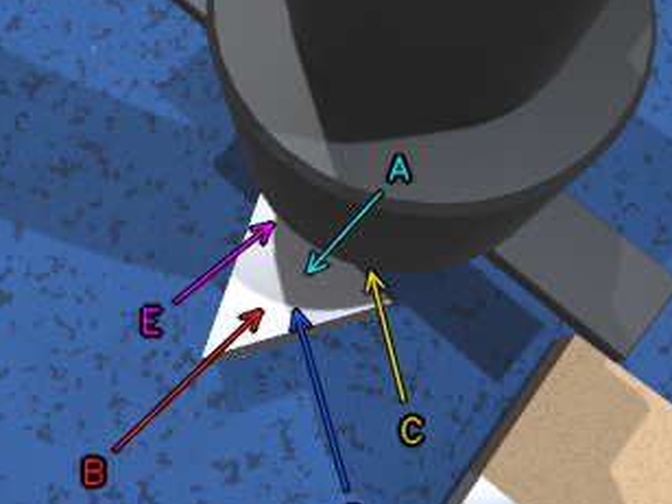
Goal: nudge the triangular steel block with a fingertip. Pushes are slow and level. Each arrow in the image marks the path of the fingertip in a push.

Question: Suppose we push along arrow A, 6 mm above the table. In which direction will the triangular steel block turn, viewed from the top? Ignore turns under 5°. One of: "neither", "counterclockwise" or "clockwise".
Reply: neither
